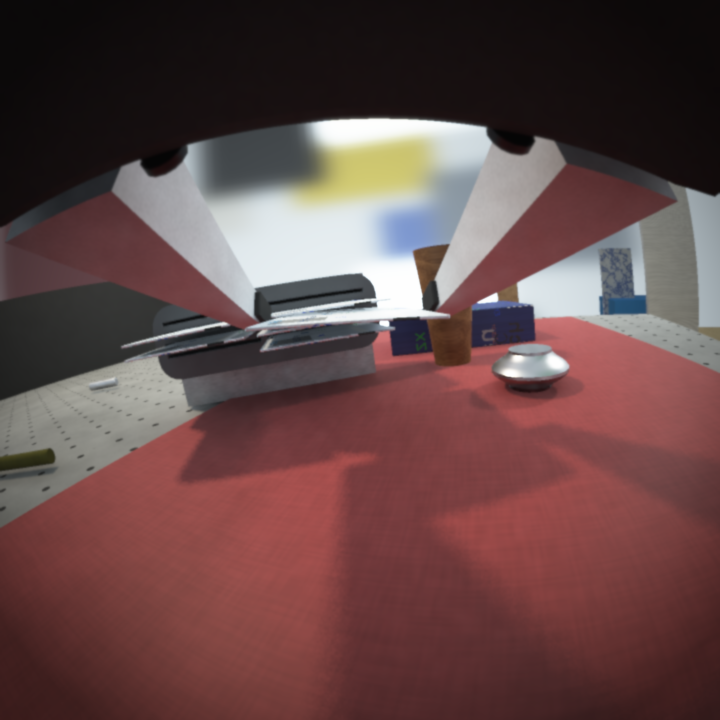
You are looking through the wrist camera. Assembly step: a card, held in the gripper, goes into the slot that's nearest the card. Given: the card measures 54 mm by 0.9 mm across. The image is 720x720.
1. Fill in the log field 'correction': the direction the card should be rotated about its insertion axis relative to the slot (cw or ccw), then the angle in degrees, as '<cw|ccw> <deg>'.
ccw 4.4
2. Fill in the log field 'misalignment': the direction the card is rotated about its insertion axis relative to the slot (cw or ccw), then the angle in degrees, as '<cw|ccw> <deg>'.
cw 4.4
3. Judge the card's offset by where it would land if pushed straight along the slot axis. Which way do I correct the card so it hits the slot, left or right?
left
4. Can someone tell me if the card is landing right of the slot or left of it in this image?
It's landing right of it.
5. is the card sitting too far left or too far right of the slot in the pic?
too far right
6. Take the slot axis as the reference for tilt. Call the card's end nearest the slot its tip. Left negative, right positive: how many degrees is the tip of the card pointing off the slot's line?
9.5°
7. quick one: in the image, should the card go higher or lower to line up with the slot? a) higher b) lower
a
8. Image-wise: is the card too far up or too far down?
Too far down
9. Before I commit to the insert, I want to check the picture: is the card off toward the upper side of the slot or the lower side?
It's off toward the lower side in the picture.
